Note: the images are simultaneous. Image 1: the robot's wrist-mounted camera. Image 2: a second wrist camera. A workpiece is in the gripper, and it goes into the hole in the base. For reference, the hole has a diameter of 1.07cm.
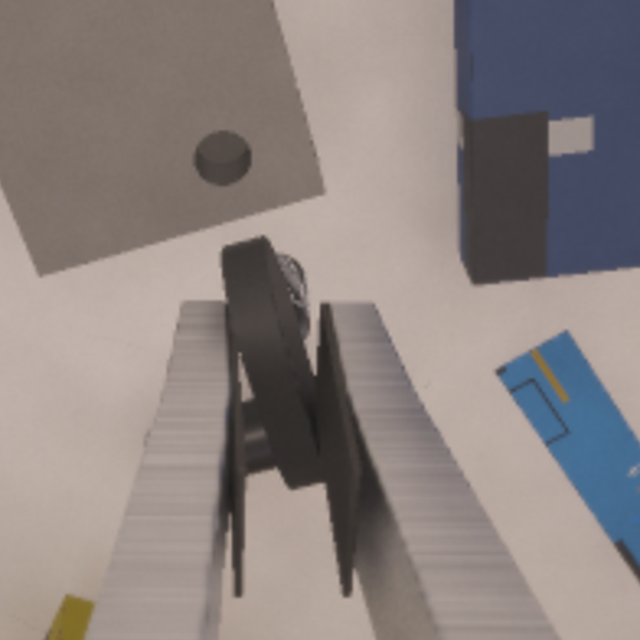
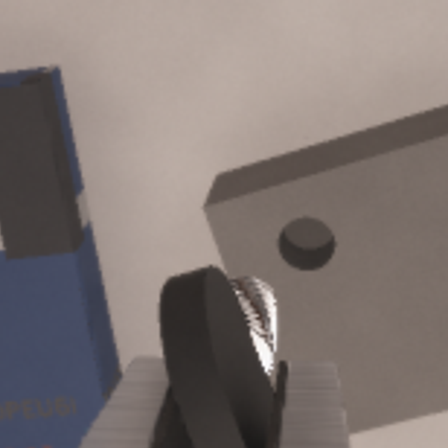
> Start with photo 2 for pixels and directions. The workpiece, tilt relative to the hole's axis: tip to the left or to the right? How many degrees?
Left, 2°

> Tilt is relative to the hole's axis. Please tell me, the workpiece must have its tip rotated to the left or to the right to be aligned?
To the right.
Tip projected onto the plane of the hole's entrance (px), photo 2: (266, 218)
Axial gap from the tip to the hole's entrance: 40 mm
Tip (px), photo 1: (275, 279)
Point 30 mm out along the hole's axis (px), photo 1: (226, 224)
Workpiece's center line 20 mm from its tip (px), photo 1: (278, 336)

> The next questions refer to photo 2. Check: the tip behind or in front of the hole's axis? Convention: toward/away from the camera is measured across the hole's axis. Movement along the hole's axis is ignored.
In front
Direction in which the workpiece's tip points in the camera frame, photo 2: [0.07, -0.35, 0.93]
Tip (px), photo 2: (245, 304)
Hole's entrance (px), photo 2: (306, 244)
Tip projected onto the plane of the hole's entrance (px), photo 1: (262, 184)

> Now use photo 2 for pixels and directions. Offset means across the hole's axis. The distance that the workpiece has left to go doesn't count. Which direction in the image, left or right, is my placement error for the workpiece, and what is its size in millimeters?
Left, 8 mm

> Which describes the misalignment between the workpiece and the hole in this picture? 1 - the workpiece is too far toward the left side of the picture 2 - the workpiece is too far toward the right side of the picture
1
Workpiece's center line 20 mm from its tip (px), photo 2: (236, 370)
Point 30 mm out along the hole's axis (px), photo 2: (298, 309)

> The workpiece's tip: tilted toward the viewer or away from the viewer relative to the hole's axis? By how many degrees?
Toward, 2°

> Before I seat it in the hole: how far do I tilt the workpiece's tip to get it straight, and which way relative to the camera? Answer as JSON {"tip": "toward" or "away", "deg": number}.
{"tip": "away", "deg": 2}
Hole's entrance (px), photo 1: (222, 158)
